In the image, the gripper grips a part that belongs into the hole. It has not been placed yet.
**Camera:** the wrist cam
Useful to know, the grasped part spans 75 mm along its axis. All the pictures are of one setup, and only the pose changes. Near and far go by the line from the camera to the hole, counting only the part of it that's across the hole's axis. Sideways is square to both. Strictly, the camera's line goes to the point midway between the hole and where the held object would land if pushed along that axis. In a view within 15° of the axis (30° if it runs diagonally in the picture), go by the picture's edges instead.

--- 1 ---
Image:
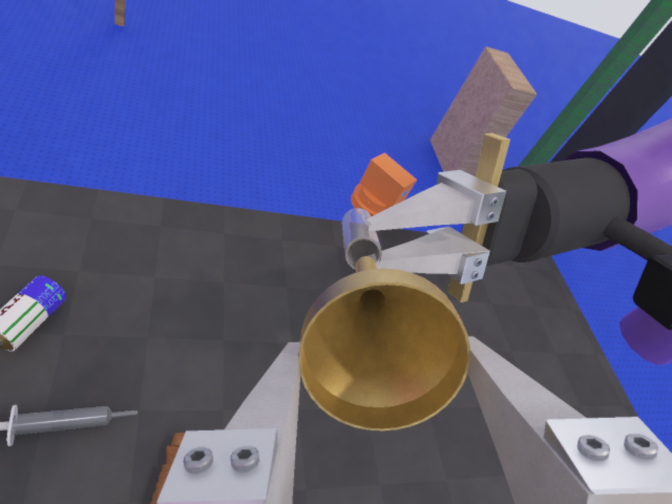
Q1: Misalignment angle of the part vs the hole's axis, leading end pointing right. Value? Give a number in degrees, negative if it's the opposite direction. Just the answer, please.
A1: 0
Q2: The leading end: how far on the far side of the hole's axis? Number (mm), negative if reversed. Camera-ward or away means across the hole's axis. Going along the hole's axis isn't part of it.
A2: 0.0
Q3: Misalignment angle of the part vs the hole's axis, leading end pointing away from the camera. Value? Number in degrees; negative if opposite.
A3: 0

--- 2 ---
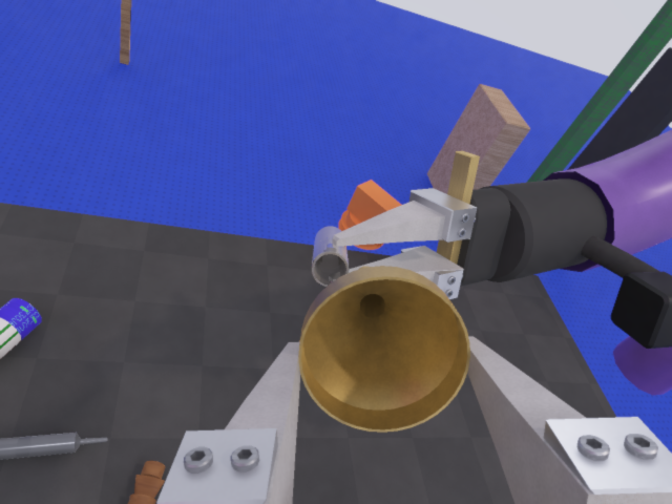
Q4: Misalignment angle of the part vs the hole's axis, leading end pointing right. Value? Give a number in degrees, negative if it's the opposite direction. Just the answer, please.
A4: 0
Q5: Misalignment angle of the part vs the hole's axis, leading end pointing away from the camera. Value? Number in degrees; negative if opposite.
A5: 0

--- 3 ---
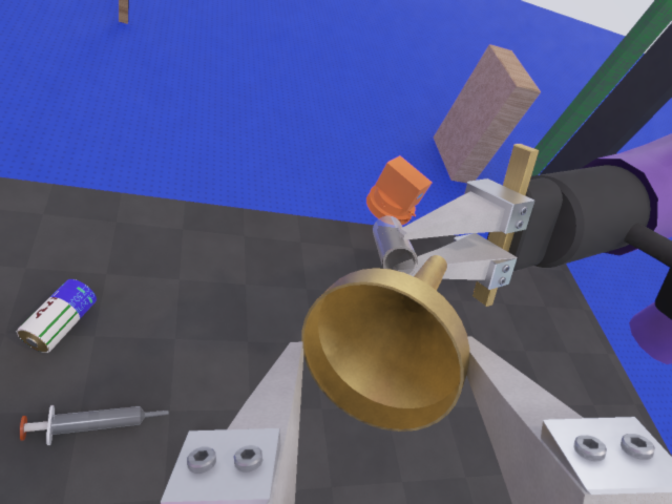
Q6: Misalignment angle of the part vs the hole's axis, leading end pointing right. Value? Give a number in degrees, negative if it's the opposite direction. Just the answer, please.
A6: 23
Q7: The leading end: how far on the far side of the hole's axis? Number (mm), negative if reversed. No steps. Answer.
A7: -3.7

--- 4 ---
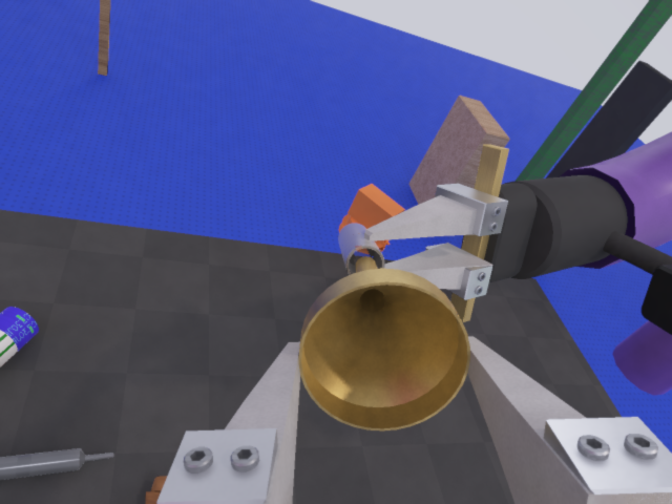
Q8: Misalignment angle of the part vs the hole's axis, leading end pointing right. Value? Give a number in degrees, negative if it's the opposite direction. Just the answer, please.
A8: 5
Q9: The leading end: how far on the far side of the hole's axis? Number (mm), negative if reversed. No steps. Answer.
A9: 0.3
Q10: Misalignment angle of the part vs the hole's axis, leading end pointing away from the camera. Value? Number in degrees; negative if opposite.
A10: -4
